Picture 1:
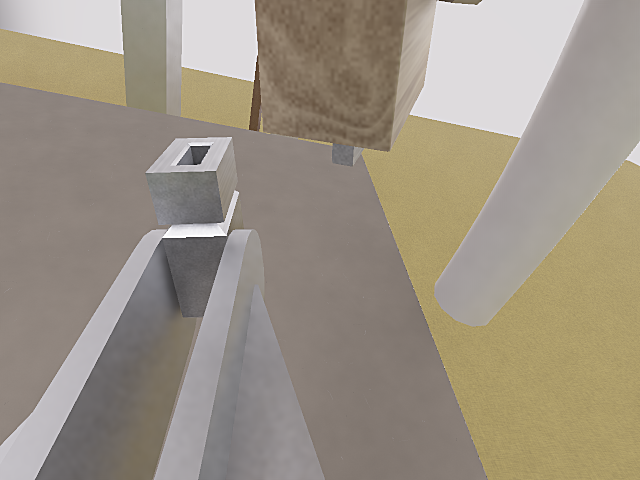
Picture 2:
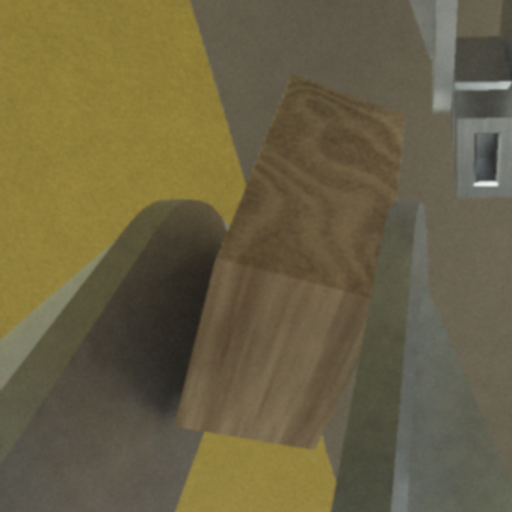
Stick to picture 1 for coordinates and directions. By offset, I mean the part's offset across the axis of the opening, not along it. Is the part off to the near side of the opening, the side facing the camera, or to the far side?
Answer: near
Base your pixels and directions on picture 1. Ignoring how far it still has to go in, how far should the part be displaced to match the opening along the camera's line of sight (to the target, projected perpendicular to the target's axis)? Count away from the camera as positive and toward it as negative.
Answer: +4.5 mm
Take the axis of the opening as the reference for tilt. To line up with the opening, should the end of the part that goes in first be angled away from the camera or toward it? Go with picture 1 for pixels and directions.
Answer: toward
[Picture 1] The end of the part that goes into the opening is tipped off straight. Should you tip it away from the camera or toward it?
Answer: toward
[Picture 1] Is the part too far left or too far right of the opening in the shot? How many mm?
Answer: Right, 19.9 mm
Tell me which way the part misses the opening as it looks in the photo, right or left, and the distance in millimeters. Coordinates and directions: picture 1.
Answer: Right, 19.9 millimeters
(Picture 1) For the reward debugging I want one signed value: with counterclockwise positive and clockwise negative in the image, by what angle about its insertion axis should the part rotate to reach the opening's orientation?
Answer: 24°
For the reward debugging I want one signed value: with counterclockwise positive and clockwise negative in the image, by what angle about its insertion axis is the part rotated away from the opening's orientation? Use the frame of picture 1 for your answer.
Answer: -24°
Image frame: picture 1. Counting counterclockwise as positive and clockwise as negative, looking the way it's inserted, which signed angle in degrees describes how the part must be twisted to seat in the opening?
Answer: 24°
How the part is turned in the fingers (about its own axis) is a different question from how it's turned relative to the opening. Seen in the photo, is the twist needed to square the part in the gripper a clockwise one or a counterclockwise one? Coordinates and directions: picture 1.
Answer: It's a counterclockwise twist.
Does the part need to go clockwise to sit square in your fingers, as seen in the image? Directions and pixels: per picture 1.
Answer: No
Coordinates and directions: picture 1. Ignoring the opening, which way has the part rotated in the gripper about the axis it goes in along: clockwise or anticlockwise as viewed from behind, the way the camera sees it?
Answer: clockwise
